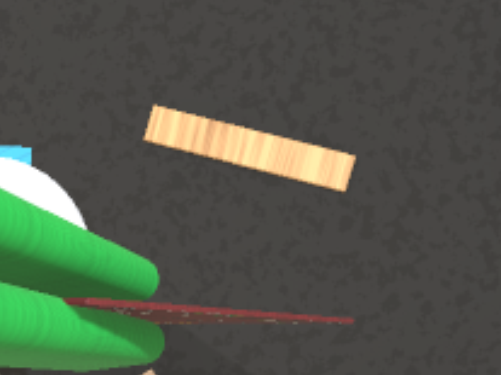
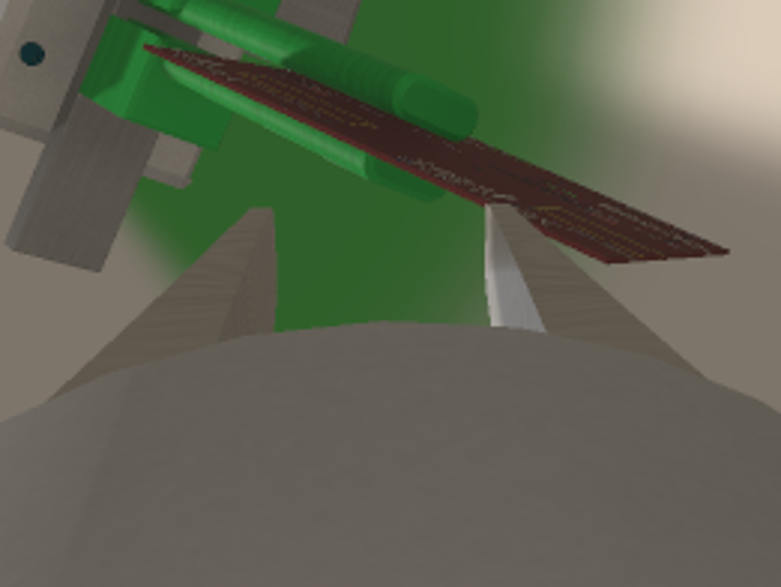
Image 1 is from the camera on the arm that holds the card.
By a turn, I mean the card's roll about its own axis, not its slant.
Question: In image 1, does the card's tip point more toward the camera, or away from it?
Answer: away

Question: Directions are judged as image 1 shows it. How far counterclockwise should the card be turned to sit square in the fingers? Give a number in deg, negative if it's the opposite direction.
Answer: +8.5

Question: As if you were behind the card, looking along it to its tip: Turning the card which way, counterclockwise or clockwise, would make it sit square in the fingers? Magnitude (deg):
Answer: counterclockwise, 8.5 degrees

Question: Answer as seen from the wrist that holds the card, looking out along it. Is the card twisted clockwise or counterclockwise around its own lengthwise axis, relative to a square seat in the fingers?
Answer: clockwise

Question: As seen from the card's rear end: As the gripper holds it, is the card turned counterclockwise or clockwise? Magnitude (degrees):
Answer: clockwise, 8.5 degrees
